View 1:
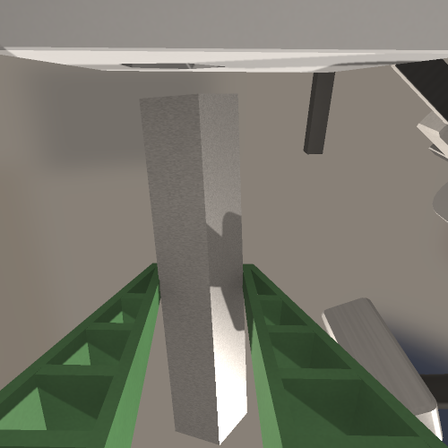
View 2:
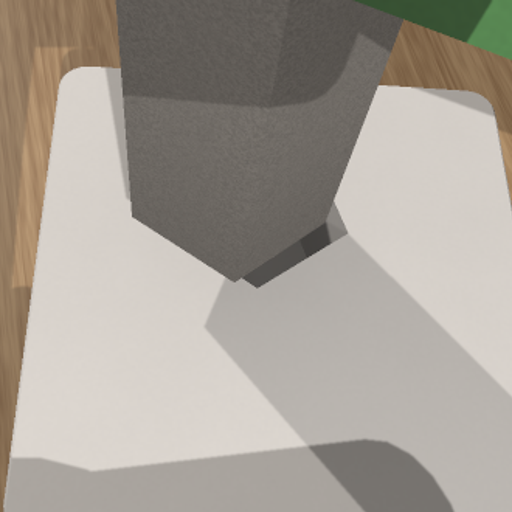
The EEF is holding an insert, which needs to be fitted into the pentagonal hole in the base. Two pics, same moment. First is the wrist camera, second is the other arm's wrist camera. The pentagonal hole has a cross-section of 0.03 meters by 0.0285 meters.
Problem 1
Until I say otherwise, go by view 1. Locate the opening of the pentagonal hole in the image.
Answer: (171, 66)

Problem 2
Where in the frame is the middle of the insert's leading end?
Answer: (186, 96)

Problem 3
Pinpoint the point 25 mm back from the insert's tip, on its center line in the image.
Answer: (192, 180)

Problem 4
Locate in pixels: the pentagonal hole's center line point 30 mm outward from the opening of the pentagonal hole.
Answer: (173, 172)

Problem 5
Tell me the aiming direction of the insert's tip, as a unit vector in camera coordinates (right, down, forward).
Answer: [-0.06, -0.95, -0.30]

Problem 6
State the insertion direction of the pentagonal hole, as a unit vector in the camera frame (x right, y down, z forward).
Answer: [0.01, -0.93, -0.36]

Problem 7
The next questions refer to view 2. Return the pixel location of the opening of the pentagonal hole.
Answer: (256, 204)

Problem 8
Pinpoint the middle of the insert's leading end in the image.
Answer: (229, 192)

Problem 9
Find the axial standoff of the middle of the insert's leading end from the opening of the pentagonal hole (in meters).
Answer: 0.0081

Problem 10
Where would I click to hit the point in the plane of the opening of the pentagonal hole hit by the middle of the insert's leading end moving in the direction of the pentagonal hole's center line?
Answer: (228, 224)

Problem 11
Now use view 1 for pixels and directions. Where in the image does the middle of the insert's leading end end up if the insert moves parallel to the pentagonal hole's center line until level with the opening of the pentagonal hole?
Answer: (186, 67)

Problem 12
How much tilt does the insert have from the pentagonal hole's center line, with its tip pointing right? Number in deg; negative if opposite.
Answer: -4

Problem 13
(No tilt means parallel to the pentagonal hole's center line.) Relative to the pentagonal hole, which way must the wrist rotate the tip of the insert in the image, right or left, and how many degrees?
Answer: Right, 4 degrees

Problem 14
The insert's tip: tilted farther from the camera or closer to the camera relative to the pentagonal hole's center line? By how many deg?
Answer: 4° farther

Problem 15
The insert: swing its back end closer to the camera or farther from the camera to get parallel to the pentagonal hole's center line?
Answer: farther

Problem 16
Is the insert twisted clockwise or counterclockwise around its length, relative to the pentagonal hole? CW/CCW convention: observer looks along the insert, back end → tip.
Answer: counterclockwise

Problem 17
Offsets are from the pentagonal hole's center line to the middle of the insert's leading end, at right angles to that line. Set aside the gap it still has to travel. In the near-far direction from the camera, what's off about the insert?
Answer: It's too far from the camera.
